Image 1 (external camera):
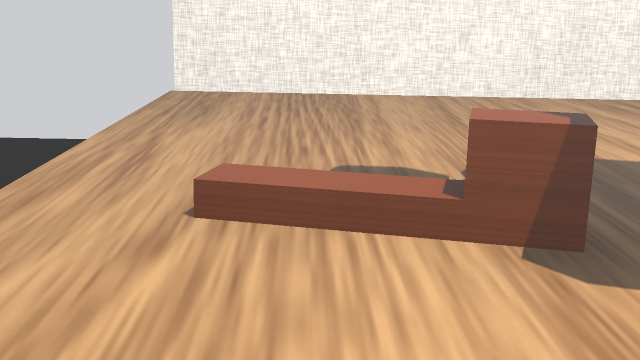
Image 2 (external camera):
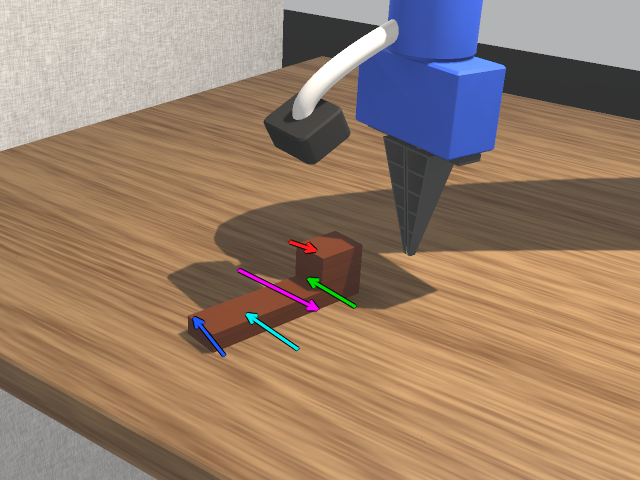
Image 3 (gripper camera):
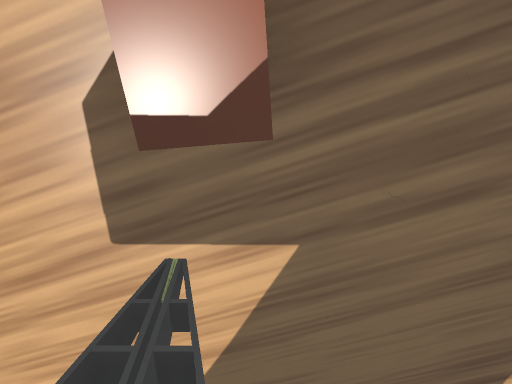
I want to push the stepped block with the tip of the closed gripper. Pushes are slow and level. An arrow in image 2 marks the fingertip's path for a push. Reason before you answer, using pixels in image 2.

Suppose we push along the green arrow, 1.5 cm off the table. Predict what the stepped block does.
Center of mass: [296, 288]
Path: [354, 306] to [309, 279]
Looking along the push, its line passes 1.5 cm right of the center of mass.
Pushing on the right turns it counterclockwise.
Answer: It slides, and turns counterclockwise by about 20° (seen from above).
